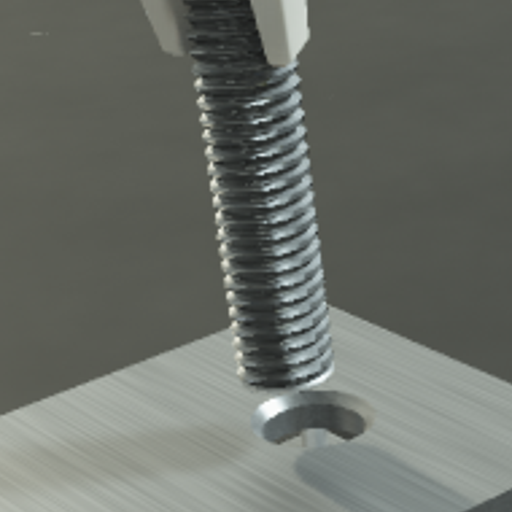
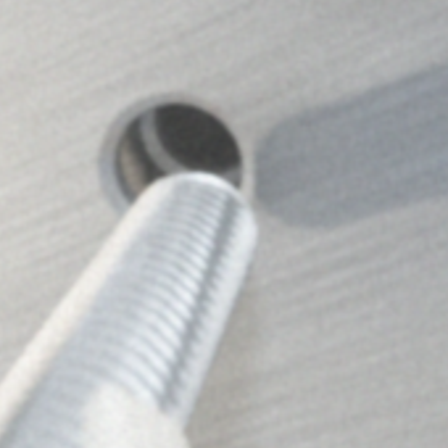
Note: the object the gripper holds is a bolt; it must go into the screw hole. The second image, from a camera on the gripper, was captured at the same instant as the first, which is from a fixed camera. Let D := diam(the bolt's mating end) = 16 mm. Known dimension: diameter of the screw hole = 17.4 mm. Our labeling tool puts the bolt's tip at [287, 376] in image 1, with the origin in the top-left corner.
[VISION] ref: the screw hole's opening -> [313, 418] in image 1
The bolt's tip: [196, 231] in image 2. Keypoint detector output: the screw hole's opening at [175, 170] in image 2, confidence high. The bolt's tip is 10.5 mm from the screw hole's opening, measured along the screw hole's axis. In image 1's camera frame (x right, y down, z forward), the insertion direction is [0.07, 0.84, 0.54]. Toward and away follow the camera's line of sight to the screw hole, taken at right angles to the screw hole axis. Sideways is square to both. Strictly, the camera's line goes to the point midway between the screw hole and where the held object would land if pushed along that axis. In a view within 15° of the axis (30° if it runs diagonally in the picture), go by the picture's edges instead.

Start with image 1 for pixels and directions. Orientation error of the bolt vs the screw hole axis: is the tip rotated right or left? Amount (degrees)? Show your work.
Tip at [287, 376]
50 mm back along its center line: [244, 64]
If it were straight, that would be at [263, 65]
The difference has a component of 18.8 px left
At about 6.82 px/mm, that's 18.8 / 6.82 = 2.8 mm
Its rear end leans asin(2.8 / 50) = 3° that way, so its tip points right
So: right, 3°

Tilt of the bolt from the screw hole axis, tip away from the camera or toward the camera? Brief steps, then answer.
Tip at [287, 376]
50 mm back along its center line: [244, 64]
If it were straight, that would be at [263, 65]
The difference has a component of 3.2 px away from the camera
At about 2.02 px/mm, that's 3.2 / 2.02 = 1.6 mm
Its rear end leans asin(1.6 / 50) = 2° that way, so its tip points toward the camera
So: toward

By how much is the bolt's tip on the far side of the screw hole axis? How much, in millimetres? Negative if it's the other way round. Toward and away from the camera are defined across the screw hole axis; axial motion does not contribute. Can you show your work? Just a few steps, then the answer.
Image 1: tip at [287, 376], screw hole at [313, 418]
Image 2: tip at [196, 231], screw hole at [175, 170]
Let g be the gap along the axis, d the offset away from image 1's camera, and s the offset to the right in image 1
s ≈ -3.7 mm
In image 1 it looks 7.0 mm out along the axis: 0.89 g + 0.45 d = 7.0
In image 2 it looks 6.3 mm across the axis (right is positive): -0.93 d - 0.36 s = 6.3
Solving: g = 10.6 mm, d = -5.3 mm
So: -5.3

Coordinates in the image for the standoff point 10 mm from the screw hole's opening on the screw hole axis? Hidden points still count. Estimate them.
[309, 362]

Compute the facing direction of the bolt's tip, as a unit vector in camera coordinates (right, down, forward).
[0.13, 0.85, 0.51]

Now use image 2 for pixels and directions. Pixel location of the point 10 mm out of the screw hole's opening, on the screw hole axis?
[160, 192]

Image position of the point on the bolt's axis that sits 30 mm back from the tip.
[133, 342]

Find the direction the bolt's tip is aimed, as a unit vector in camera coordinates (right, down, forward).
[0.31, -0.32, 0.89]

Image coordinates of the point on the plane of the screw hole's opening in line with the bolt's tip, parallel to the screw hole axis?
[209, 206]

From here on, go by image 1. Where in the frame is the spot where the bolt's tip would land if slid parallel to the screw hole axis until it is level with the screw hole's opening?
[291, 434]
